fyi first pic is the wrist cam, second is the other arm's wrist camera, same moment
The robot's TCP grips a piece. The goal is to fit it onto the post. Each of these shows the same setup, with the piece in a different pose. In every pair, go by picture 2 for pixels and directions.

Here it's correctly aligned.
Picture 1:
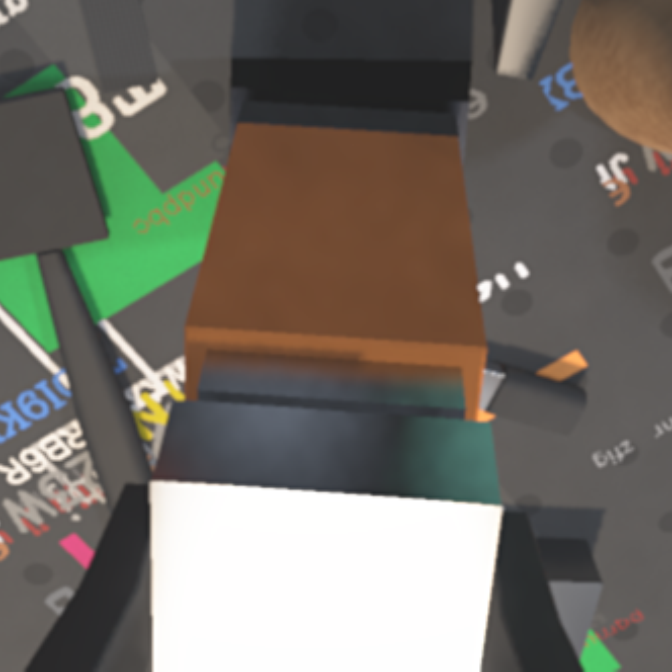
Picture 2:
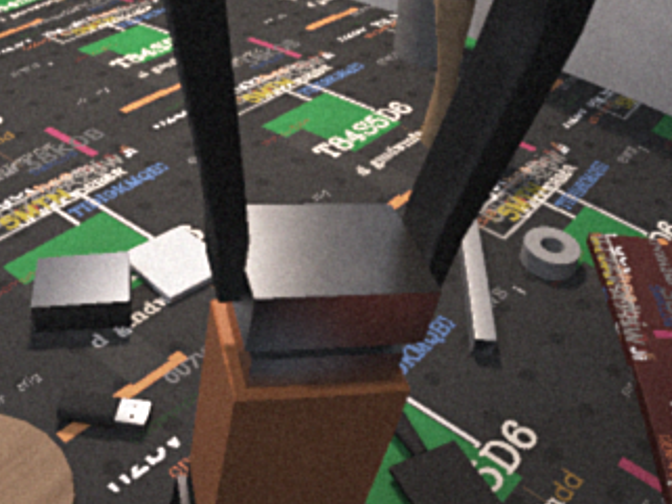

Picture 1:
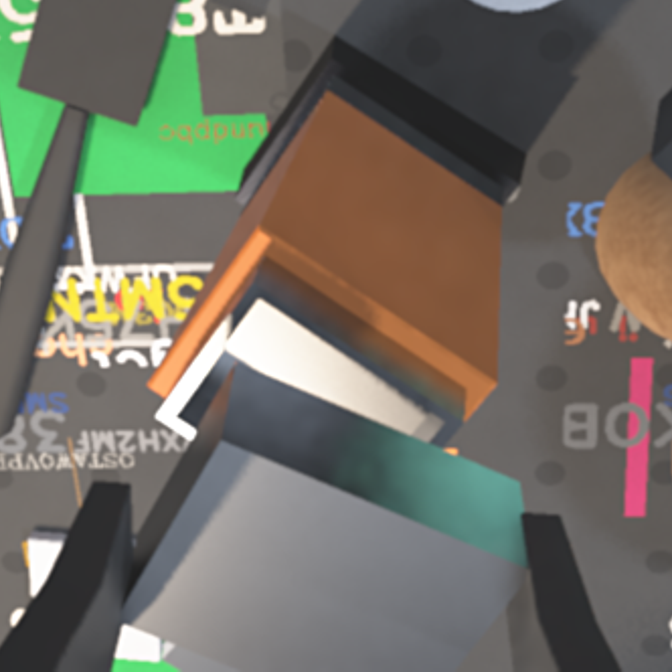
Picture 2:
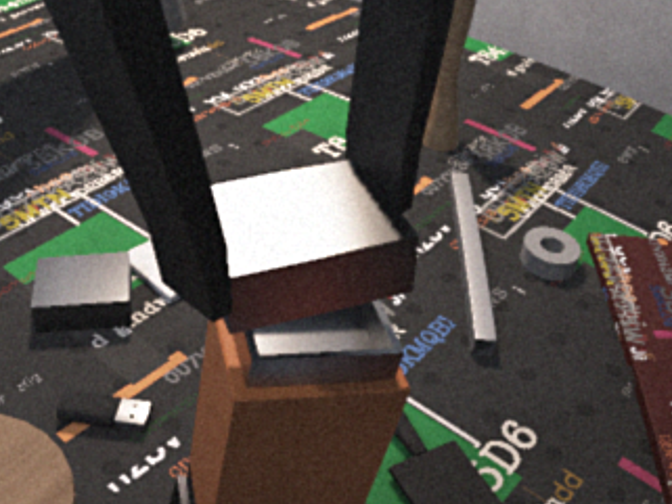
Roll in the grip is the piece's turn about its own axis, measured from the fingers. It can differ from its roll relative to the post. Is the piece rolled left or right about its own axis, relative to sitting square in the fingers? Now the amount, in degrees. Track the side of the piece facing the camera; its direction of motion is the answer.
Left, 23°

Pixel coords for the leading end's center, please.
(297, 268)

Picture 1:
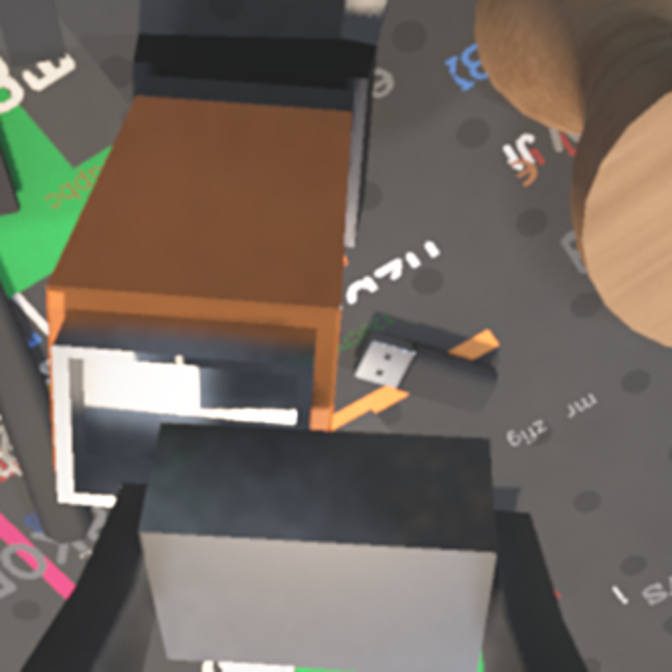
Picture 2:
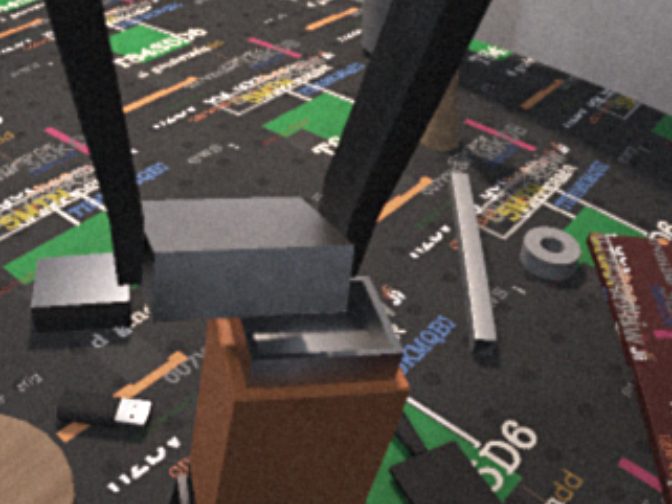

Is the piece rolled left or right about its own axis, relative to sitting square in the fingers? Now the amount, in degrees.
Right, 3°

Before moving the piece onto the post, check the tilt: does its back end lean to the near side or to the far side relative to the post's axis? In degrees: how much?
Far side, 15°

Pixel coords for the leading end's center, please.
(231, 285)
